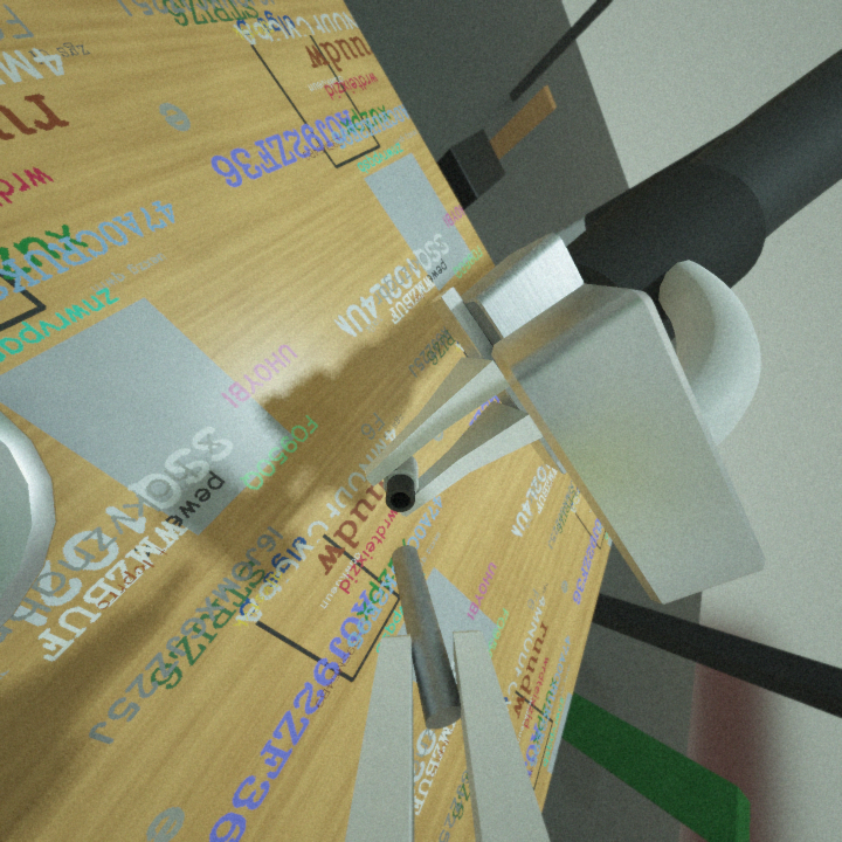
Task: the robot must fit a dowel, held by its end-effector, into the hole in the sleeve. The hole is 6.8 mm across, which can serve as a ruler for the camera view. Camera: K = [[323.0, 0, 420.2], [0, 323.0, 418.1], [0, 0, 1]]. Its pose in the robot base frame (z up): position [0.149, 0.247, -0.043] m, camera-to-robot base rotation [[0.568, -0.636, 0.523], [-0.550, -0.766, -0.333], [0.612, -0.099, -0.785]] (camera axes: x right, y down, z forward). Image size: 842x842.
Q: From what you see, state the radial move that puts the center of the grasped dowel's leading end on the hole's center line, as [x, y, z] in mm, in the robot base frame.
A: [-5.3, -7.3, -5.3]

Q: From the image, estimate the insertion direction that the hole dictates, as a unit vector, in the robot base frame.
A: [0.71, 0.00, -0.71]

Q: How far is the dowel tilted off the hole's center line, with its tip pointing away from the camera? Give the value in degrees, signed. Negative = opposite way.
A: -4

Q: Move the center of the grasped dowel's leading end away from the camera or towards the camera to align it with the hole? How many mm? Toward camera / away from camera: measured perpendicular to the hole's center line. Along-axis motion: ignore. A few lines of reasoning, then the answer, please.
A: Tip at x=404, y=554, hole at x=400, y=500
Gap along the axis ≈ 34.8 mm
Pushed straight in, it lands at x=406, y=475
Its miss has a component of 25.2 px towards the camera
Scale that way ≈ 2.45 px/mm
Offset = 25.2 / 2.45 = 10.3 mm
Answer: 10.3 mm away

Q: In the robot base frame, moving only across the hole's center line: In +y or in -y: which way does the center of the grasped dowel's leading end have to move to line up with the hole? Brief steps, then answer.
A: Move right ≈ -1.7 mm, along [0.57, -0.59, 0.57]
Move away from the camera ≈ 10.3 mm, along [-0.42, -0.81, -0.42]
y: -1.7 × -0.59 + 10.3 × -0.81 = -7.3 mm
Answer: -y

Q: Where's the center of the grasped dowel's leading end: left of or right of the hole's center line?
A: Right

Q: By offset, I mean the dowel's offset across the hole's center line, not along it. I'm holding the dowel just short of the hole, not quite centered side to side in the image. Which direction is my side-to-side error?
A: Rightward.

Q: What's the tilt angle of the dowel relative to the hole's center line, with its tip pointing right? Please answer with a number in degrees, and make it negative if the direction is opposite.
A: -12

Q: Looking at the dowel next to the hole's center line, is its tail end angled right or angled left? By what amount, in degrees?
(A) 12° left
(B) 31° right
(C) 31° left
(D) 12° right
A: D

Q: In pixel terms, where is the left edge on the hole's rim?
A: x=390, y=500

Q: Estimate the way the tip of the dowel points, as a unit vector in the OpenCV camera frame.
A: [-0.24, -0.43, 0.87]

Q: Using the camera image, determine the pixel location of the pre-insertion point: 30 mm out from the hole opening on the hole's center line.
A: x=397, y=570

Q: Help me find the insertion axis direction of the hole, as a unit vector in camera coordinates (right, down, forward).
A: [-0.03, -0.38, 0.92]

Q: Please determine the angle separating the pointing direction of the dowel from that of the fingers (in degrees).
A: 14
